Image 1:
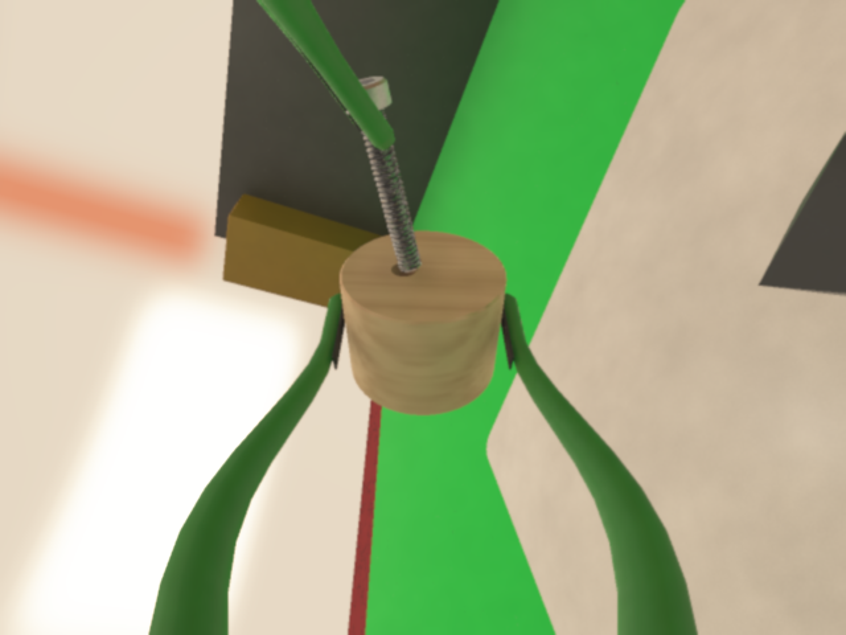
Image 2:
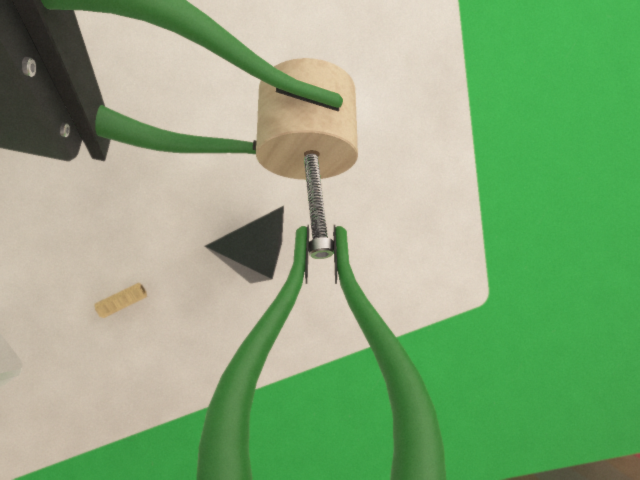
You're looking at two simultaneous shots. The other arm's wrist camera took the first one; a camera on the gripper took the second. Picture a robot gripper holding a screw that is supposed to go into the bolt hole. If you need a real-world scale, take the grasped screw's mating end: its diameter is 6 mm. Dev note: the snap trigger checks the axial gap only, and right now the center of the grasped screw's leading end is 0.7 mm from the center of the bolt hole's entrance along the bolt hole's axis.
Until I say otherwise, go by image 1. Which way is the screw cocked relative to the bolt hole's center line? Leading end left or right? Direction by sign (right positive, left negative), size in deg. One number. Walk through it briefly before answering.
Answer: Leading end at (410,266)
30 mm back along its center line: (380,148)
If it were straight, that would be at (408,146)
The difference has a component of 28.9 px left
At about 4.71 px/mm, that's 28.9 / 4.71 = 6.1 mm
Its tail end leans asin(6.1 / 30) = 12° that way, so its leading end points right
Answer: 12
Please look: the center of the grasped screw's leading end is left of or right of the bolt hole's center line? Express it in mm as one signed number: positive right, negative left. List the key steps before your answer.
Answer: Leading end at (410,266), bolt hole at (404,269)
Gap along the axis ≈ 0.7 mm
Pushed straight in, it lands at (410,269)
Its miss has a component of 6.7 px right
Scale that way ≈ 3.94 px/mm
Offset = 6.7 / 3.94 = 1.7 mm
Answer: 1.7
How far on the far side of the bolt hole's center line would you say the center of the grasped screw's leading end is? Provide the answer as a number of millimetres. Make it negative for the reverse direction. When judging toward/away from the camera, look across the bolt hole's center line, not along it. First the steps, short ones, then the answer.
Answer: Image 1: leading end at (410,266), bolt hole at (404,269)
Image 2: leading end at (310,157), bolt hole at (311,154)
Let g be the gap along the axis, d the offset away from image 1's camera, and s the offset to the right in image 1
s ≈ 1.7 mm
In image 1 it looks 0.6 mm out along the axis: 0.84 g + 0.55 d = 0.6
In image 2 it looks -0.4 mm across the axis (right is positive): 0.95 d - 0.31 s = -0.4
Solving: g = 0.6 mm, d = 0.1 mm
Answer: 0.1
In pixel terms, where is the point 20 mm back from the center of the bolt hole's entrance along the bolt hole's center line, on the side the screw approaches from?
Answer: (402,194)
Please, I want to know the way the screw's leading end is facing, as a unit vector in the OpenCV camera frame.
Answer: [0.20, 0.77, 0.60]
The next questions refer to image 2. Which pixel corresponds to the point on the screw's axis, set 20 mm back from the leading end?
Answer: (315,199)
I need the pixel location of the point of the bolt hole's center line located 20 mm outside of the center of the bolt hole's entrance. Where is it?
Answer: (311,200)
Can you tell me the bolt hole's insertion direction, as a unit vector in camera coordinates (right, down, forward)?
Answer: [-0.01, -0.97, 0.25]
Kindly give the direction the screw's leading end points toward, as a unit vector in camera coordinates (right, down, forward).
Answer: [-0.10, -0.90, 0.42]
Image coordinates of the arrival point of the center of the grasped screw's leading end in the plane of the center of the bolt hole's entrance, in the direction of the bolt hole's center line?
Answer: (310,156)
